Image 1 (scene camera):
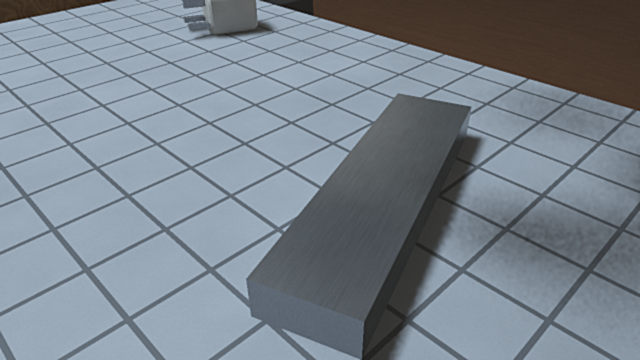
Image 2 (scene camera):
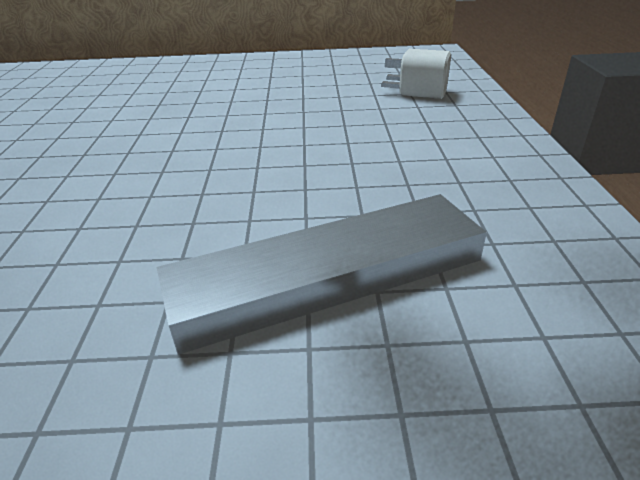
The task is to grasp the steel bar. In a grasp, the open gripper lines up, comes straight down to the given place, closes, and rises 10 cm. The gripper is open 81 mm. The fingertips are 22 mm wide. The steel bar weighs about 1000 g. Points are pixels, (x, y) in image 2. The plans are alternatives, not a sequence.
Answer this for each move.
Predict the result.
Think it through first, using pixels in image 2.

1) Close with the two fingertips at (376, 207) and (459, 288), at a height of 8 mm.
Way in: clear.
The fingers overlap it by 11 mm from their tips.
Width at the pads: 43 mm
Once gripped, the pads press on it head-on.
Weight: about 1000 g
Center of mass: (327, 263), 50 mm horizontally from the middle of where it's gripped
That's more twist than the pads can resist.
Answer: It swings in the fingers, since they grip too far from its center of mass.

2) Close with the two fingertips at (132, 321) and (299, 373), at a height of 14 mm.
Way in: clear.
The fingers overlap it by 5 mm from their tips.
They meet a corner or a slope.
That's too steep for friction to hold.
Answer: It slips out as the fingers close.

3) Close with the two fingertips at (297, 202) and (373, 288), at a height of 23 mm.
Way in: clear.
Between the pads: nothing. They close 4 mm short of it.
Answer: The fingers miss it, and close on air.

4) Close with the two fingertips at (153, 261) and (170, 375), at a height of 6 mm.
Way in: clear.
The fingers overlap it by 13 mm from their tips.
Width at the pads: 42 mm
Once gripped, the pads press on it head-on.
Weight: about 1000 g
Center of mass: (327, 263), 79 mm horizontally from the middle of where it's gripped
That's more twist than the pads can resist.
Answer: It swings in the fingers, since they grip too far from its center of mass.

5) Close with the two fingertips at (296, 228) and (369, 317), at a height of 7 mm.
Way in: clear.
The fingers overlap it by 12 mm from their tips.
Width at the pads: 43 mm
Once gripped, the pads press on it head-on.
Weight: about 1000 g
Center of mass: (327, 263), 1 mm horizontally from the middle of where it's gripped
The pads can hold that.
Answer: It's held firmly, and lifts cleanly.

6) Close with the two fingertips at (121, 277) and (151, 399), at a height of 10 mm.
Way in: clear.
Between the pads: nothing. They close 3 mm to the side of it.
Answer: The fingers miss it, and close on air.

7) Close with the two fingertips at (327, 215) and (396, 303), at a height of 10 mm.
Way in: clear.
The fingers overlap it by 9 mm from their tips.
Width at the pads: 42 mm
Once gripped, the pads press on it head-on.
Weight: about 1000 g
Center of mass: (327, 263), 17 mm horizontally from the middle of where it's gripped
The pads can hold that.
Answer: It's held firmly, and lifts cleanly.

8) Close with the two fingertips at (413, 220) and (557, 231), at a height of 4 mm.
Way in: a finger hits the steel bar at (413, 209).
Answer: A finger hits the steel bar on the way in.
